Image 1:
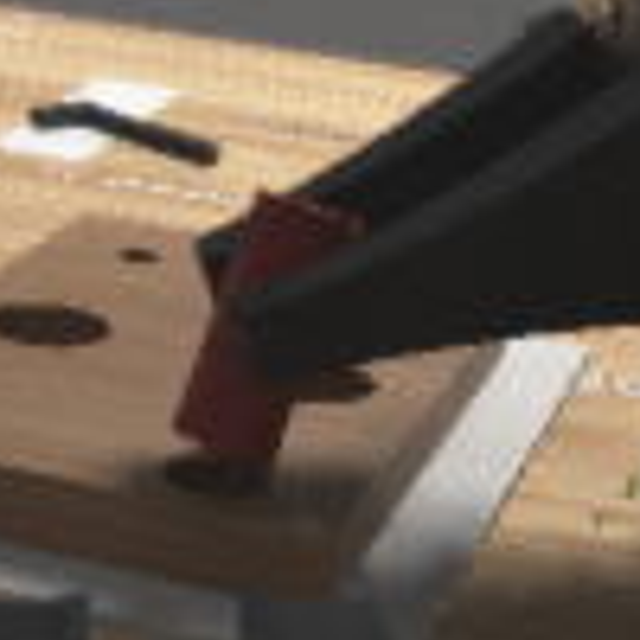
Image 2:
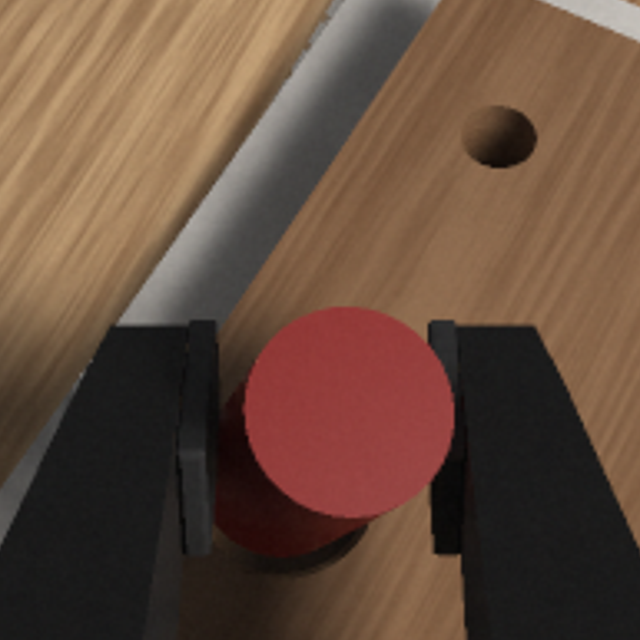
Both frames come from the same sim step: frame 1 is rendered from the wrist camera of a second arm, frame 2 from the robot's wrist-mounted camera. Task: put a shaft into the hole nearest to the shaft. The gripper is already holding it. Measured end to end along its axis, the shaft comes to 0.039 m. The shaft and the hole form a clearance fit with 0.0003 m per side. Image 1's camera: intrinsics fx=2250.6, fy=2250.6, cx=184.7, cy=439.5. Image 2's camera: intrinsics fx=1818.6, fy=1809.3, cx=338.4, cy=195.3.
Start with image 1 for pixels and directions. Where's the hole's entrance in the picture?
(218, 472)

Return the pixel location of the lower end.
(221, 446)

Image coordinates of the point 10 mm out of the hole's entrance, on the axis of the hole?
(225, 412)

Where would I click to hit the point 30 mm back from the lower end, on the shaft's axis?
(289, 260)

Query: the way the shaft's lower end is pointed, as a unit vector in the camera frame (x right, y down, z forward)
[-0.34, 0.93, 0.14]

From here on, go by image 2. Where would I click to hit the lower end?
(281, 471)

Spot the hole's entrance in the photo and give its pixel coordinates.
(282, 488)

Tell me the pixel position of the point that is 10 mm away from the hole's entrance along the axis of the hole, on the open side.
(279, 447)

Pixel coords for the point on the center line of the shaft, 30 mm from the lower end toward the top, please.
(331, 426)

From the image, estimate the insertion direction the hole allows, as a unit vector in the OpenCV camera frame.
[0.00, 0.53, 0.85]

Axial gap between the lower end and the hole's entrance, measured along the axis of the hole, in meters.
0.0044 m

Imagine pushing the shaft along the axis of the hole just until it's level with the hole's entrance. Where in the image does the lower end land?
(282, 489)

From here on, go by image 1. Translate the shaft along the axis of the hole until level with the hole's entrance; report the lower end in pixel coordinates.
(219, 472)

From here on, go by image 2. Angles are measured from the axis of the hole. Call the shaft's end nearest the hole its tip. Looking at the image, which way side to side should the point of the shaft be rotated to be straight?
Right

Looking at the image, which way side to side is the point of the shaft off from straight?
Left

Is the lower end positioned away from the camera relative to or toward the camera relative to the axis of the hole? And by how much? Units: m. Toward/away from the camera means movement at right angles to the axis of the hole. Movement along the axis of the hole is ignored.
0.0000 m

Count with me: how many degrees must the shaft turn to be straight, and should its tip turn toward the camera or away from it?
17 degrees, toward the camera.

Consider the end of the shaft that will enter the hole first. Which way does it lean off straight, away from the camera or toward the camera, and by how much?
Away from the camera, 17°

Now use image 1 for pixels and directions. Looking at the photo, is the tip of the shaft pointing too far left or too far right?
It's pointing too far left.
